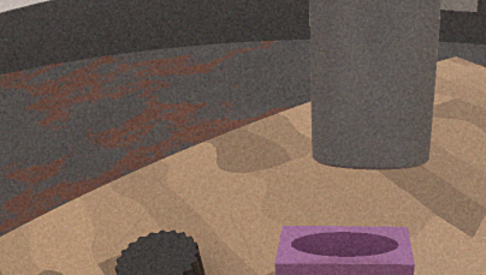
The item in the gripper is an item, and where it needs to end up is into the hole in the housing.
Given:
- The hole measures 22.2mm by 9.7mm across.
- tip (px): (370, 161)
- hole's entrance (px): (344, 243)
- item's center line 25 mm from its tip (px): (375, 29)
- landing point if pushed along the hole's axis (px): (367, 244)
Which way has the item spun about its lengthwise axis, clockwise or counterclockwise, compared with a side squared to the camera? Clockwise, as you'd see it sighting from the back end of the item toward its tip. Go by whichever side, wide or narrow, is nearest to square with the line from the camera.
counterclockwise
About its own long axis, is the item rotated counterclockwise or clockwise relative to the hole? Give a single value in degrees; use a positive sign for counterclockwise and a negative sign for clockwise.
0
